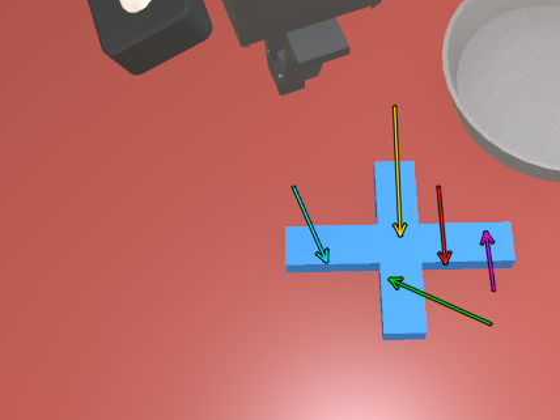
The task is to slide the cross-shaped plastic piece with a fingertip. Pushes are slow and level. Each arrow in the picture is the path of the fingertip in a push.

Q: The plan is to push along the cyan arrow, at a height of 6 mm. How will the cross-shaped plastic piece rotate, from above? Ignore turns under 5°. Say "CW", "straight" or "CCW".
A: CCW
